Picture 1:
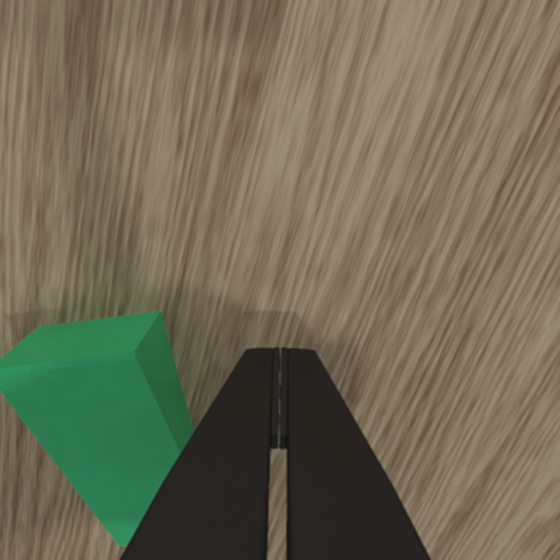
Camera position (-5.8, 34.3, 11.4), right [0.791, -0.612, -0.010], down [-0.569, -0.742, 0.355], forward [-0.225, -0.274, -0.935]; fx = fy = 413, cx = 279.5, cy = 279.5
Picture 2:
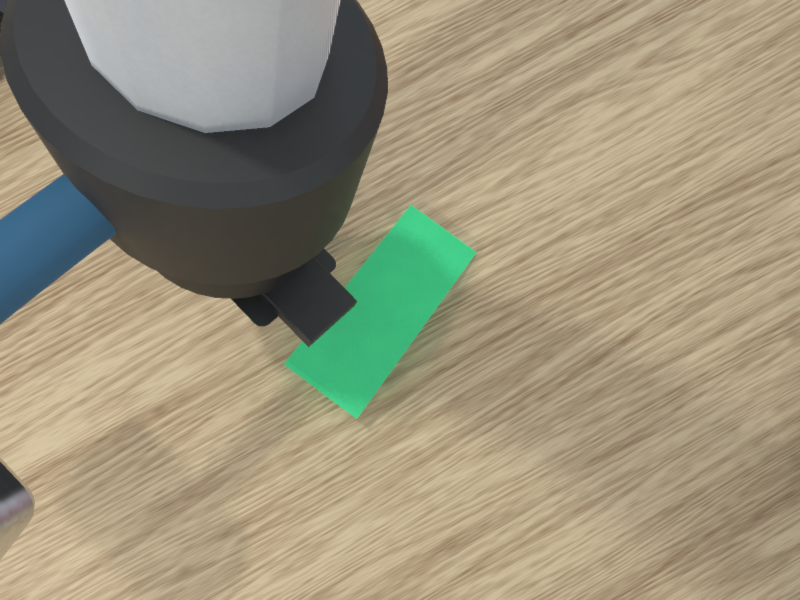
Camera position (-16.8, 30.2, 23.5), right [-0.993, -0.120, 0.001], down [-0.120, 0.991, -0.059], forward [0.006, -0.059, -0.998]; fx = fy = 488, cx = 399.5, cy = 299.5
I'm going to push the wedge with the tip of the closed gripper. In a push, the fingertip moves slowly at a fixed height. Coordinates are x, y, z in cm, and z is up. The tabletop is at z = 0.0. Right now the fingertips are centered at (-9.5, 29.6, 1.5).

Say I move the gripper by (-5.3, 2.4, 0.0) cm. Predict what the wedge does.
It slides, and turns counterclockwise by about 35° (seen from above).

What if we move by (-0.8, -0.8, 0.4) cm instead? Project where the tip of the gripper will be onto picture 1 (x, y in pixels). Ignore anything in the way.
(274, 395)

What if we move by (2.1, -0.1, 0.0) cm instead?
(344, 314)

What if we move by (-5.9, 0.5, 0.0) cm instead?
(115, 445)
